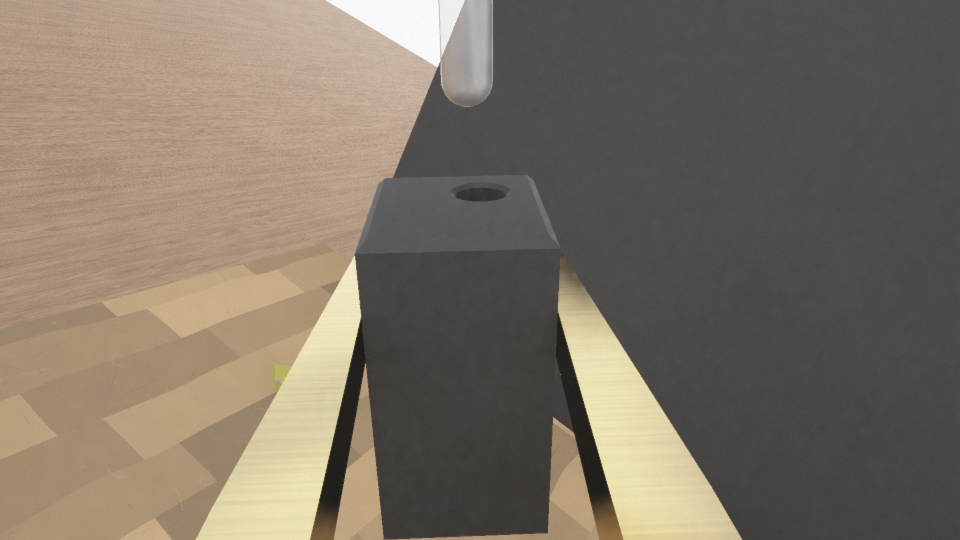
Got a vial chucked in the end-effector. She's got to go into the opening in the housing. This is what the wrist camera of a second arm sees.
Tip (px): [467, 105]
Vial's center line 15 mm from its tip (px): [465, 13]
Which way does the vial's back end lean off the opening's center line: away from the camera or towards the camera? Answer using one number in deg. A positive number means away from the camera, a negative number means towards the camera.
0
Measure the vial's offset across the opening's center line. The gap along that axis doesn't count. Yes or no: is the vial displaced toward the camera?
Yes
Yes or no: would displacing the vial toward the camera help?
No
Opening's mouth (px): [480, 191]
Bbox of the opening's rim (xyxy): [454, 183, 506, 200]
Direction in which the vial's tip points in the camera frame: [0.01, 0.91, 0.42]
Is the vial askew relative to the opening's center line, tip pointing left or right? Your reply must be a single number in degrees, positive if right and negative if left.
0
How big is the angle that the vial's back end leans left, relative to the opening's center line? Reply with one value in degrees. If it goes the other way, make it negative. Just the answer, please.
0
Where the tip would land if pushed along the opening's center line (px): [469, 196]
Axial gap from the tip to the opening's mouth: 17 mm
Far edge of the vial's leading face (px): [467, 105]
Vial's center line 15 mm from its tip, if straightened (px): [465, 13]
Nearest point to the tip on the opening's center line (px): [479, 103]
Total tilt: 0°
